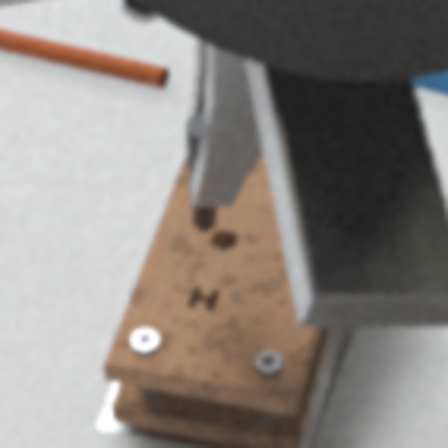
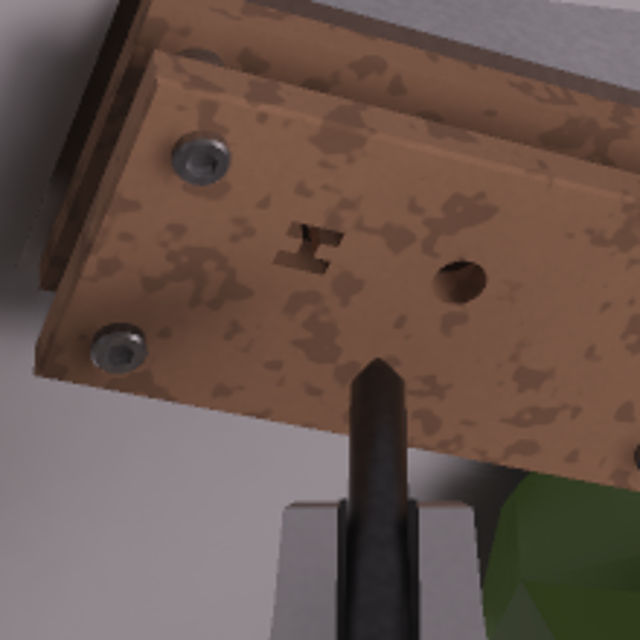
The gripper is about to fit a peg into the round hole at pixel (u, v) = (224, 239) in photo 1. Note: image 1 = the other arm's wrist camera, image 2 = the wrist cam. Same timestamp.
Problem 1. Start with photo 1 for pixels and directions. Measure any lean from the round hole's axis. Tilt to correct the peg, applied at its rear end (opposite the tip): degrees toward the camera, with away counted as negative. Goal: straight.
-8°
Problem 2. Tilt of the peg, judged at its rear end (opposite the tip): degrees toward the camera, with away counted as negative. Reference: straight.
8°
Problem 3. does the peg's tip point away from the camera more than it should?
yes
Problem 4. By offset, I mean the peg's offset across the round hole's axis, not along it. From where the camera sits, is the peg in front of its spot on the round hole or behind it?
in front
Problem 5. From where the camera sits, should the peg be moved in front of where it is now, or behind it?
behind
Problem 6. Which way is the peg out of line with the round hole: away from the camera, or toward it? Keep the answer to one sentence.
It is out of line toward the camera.
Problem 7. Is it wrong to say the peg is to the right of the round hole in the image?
Yes
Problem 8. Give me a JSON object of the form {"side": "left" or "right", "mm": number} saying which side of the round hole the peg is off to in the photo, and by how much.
{"side": "left", "mm": 3.0}
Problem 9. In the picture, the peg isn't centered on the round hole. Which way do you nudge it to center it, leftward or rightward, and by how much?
Rightward, 3.0 mm
